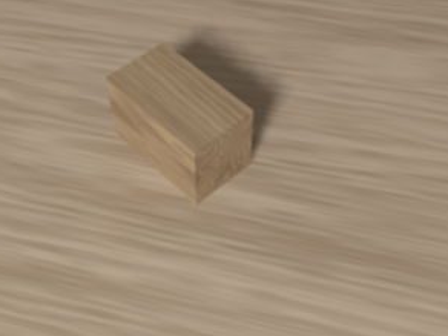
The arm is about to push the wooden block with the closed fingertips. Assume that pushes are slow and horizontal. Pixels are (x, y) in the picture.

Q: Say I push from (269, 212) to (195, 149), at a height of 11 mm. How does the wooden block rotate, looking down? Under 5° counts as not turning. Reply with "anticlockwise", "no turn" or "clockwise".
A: no turn
